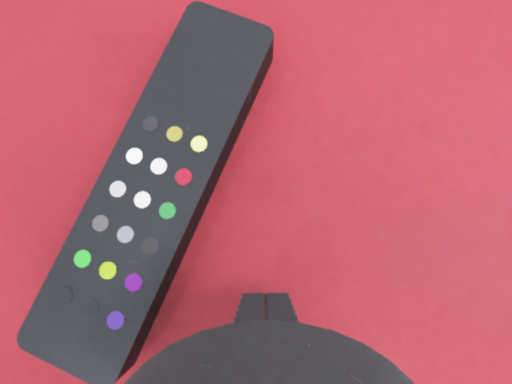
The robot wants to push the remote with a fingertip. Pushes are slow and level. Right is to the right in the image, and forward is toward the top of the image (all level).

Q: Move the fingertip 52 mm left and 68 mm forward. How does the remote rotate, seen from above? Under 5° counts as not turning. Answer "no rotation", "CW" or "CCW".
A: no rotation
